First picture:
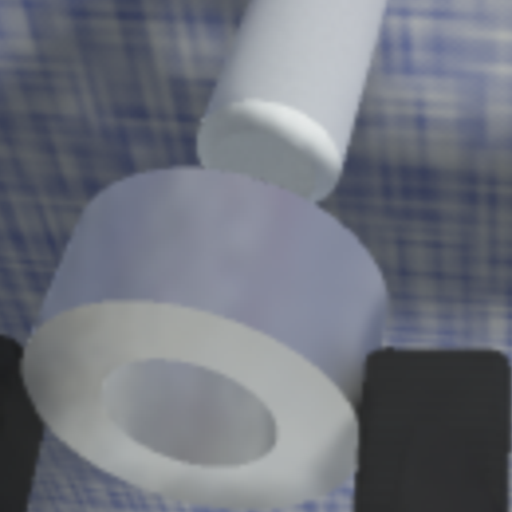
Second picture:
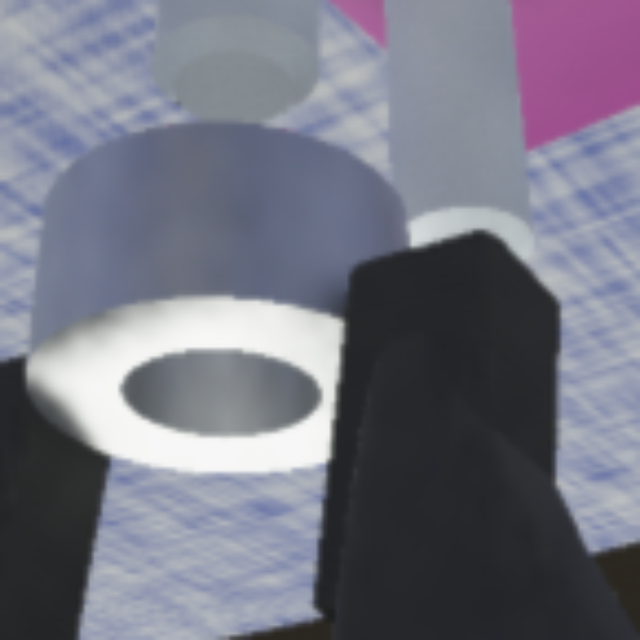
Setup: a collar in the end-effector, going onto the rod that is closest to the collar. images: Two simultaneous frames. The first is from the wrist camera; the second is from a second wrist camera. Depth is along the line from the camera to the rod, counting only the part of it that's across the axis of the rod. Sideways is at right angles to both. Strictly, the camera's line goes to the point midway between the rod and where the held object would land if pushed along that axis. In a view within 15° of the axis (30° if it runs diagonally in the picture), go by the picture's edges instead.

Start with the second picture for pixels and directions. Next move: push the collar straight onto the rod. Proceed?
Yes. It's lined up and straight, so guide it straight on.
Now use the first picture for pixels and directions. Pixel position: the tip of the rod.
[263, 171]
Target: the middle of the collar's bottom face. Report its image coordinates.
[228, 283]
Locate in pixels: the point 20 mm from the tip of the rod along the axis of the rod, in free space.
[211, 337]
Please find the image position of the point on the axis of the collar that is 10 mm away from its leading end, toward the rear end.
[200, 374]
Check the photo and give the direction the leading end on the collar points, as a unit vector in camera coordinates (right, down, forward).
[0.09, -0.69, 0.72]
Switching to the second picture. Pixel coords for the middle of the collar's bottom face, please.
[225, 228]
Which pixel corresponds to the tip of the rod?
[233, 89]
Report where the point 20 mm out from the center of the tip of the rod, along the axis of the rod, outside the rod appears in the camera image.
[225, 300]
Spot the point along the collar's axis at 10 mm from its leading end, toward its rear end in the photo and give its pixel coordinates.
[222, 343]
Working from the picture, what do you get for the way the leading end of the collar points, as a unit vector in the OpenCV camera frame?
[-0.10, -0.80, 0.60]
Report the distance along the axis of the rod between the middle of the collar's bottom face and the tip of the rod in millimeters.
13.8 mm
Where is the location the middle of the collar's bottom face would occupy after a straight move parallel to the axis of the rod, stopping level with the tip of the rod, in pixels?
[232, 88]
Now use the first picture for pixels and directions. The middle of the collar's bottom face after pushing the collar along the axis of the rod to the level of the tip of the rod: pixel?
[263, 173]
